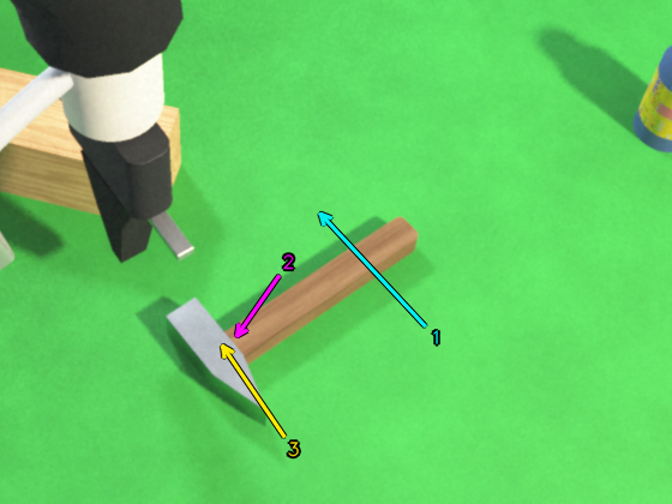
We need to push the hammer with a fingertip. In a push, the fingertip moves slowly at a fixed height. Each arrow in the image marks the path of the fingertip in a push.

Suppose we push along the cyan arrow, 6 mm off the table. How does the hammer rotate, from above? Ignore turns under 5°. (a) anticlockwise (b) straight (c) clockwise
a
